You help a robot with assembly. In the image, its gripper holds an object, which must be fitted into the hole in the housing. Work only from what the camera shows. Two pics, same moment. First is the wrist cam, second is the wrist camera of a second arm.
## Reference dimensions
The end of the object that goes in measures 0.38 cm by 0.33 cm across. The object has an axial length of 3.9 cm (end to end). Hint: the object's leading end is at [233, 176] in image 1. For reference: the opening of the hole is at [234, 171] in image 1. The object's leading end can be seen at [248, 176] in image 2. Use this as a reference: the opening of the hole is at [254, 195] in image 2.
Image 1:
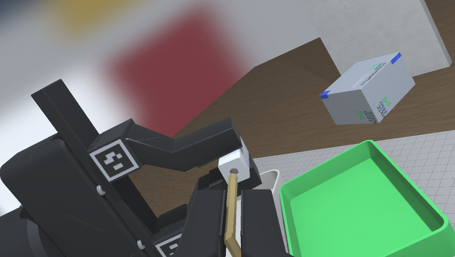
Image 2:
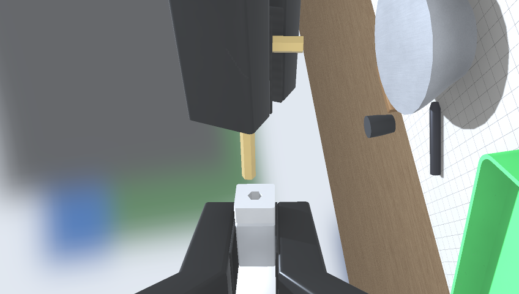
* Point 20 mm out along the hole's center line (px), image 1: [233, 198]
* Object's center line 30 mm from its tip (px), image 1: [230, 225]
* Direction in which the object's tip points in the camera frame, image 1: [0.03, -0.41, 0.91]
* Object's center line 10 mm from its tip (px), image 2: [247, 145]
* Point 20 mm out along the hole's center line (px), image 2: [252, 133]
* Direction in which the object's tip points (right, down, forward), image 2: [0.01, 0.84, 0.55]
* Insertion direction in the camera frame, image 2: [0.02, 0.85, 0.53]
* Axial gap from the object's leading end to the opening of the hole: 6.3 mm
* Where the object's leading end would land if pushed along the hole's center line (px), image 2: [249, 194]
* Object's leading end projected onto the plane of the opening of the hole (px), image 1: [233, 168]

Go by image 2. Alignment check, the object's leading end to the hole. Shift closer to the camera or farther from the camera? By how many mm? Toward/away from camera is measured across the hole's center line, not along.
Closer, 0.5 mm

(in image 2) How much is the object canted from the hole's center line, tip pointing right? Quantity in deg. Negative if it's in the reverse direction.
-1

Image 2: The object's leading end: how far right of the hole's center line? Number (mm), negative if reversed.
-1.4

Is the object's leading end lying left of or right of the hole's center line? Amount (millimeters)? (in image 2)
Left, 1.4 mm

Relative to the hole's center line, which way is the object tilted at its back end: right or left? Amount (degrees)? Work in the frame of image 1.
Left, 1°
